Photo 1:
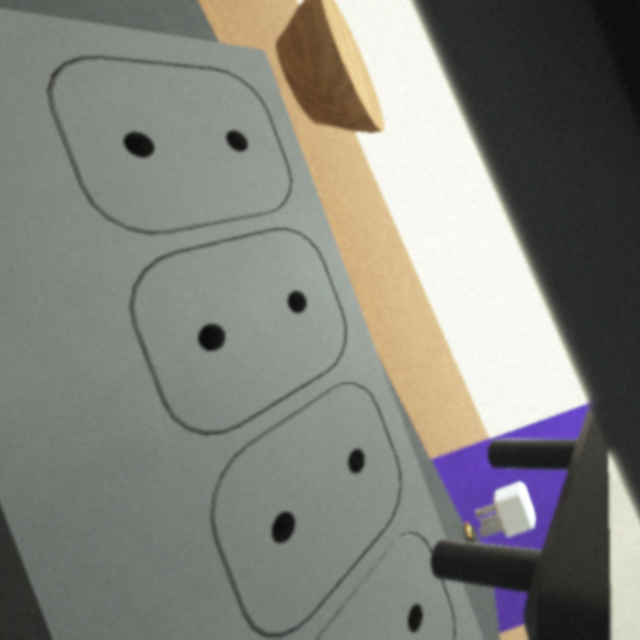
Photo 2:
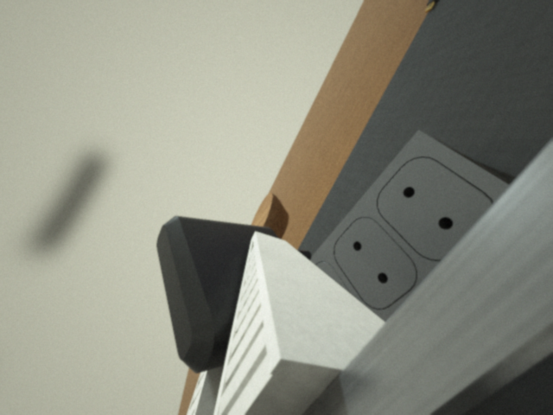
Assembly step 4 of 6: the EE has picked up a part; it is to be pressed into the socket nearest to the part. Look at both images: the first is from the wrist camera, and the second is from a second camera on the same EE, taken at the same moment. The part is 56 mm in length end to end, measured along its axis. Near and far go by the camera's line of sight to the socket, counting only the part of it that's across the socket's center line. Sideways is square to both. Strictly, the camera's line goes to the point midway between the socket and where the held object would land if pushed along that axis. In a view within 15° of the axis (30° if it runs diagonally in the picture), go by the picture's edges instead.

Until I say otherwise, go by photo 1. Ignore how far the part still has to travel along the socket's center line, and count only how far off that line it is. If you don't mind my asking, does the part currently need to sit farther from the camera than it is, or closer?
farther
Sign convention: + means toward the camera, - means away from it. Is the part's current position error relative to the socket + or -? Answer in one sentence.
The error is +.
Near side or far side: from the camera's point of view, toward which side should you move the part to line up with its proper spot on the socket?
Far side
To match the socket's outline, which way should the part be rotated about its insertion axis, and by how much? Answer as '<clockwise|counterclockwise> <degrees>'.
clockwise 8
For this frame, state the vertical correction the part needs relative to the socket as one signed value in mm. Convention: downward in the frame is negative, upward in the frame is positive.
+2 mm
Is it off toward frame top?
No
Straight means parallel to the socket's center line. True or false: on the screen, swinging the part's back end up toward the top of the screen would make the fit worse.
False
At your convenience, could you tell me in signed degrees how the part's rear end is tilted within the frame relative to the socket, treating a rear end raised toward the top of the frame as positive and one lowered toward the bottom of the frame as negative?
-3°
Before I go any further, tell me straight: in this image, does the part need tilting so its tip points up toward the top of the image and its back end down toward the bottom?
No
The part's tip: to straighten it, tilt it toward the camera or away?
Away, by 3°.
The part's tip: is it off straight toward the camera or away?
Toward, by 3°.
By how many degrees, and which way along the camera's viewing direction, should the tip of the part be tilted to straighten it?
3° away from the camera
